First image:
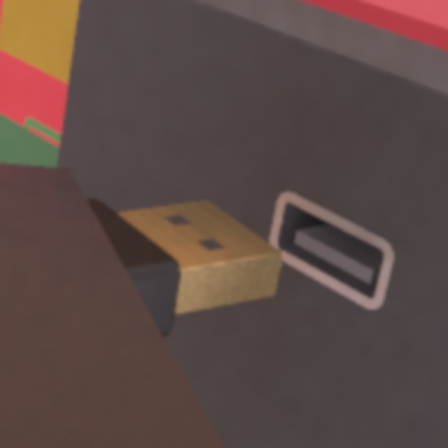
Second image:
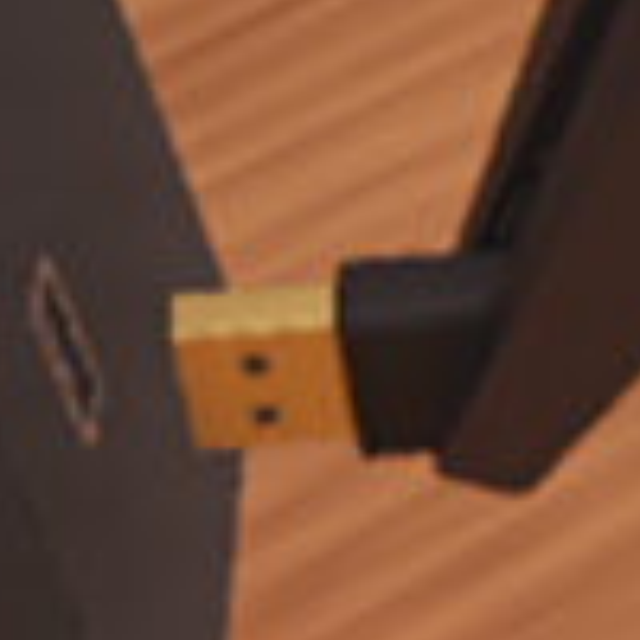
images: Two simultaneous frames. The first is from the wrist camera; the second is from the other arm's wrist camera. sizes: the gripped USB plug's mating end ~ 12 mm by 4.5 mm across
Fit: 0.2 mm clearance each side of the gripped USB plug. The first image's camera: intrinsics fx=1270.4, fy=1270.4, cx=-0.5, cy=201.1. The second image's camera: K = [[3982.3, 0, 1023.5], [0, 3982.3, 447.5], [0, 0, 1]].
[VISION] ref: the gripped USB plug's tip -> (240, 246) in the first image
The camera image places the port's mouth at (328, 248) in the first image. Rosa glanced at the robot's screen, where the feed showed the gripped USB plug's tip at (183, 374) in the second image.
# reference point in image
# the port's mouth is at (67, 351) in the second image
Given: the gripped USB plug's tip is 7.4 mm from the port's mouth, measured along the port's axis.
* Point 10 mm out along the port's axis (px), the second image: (202, 334)
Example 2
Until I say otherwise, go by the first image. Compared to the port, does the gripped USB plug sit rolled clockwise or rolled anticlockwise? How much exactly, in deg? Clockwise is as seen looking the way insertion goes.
Clockwise, 1.2 deg
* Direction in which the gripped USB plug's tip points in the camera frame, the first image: [0.89, -0.12, 0.45]
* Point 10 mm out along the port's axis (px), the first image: (252, 264)
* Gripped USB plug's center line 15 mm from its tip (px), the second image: (388, 357)
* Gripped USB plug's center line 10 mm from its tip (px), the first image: (151, 260)
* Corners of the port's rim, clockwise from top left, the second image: (45, 267), (95, 385), (88, 434), (37, 316)
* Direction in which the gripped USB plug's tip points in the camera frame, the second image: [-0.99, 0.08, -0.06]
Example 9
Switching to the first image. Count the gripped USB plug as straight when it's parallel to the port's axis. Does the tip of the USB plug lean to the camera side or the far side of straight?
It leans to the camera side, by 6.6°.
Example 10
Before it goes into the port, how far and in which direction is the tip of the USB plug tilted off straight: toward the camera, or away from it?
6.6° toward the camera
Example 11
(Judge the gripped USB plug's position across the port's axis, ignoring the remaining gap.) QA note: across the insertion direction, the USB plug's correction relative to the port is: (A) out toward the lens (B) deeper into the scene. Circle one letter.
A
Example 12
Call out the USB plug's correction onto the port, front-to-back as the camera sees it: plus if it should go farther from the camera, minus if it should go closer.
-4 mm
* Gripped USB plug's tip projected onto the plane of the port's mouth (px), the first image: (295, 235)
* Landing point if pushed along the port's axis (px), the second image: (84, 386)
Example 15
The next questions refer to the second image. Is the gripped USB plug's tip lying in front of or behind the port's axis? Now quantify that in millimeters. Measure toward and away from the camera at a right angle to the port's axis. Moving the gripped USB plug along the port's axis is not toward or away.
Behind, 3 mm
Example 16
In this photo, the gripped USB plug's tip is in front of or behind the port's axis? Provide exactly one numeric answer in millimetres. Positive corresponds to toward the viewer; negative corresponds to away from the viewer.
-3
